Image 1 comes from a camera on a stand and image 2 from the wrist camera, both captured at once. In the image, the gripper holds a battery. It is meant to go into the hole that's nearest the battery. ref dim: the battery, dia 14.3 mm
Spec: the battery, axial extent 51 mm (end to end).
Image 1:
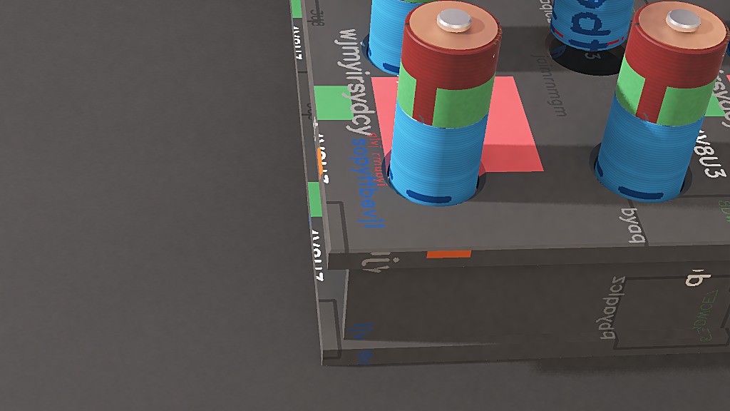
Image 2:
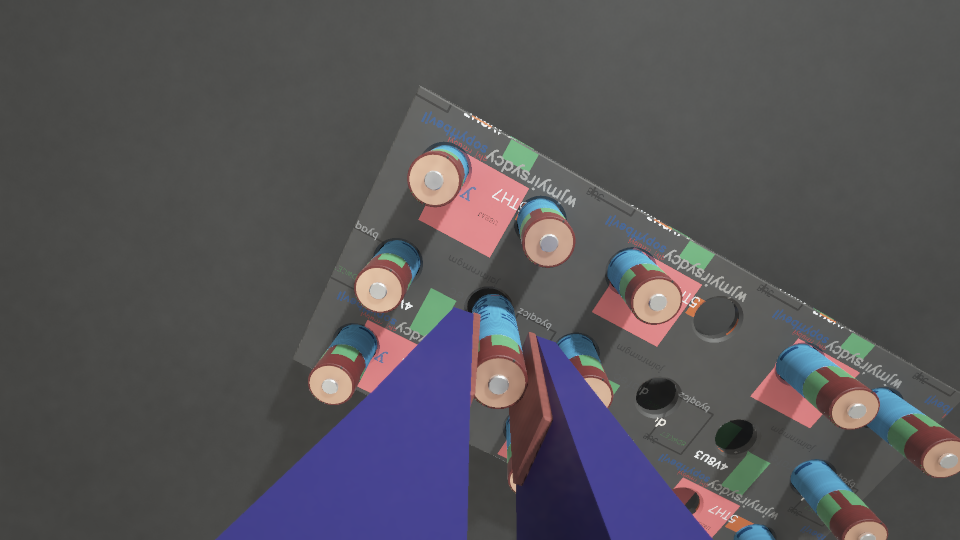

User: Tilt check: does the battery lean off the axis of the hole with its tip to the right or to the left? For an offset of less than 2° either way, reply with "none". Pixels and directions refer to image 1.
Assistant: right
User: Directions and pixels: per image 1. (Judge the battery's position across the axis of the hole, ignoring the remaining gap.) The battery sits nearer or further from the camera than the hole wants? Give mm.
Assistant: Further, 1.2 mm.
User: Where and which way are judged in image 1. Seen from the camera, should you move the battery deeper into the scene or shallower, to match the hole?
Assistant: Shallower
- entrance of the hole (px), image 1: [590, 49]
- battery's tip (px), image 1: [588, 30]
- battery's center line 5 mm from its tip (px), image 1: [592, 7]
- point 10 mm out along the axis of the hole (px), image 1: [600, 3]
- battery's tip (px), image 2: [493, 314]
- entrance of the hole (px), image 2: [488, 309]
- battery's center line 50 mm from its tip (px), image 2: [498, 383]
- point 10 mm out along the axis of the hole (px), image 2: [488, 321]
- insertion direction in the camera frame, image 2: [0.04, -0.31, 0.95]
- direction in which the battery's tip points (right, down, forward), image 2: [0.01, -0.27, 0.96]
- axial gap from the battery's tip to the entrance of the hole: 3.1 mm
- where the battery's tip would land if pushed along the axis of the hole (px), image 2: [493, 310]
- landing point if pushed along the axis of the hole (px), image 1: [585, 44]
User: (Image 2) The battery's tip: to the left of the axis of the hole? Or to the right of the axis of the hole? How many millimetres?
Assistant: right, 1.6 mm
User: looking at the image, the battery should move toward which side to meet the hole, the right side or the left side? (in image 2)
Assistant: the left side
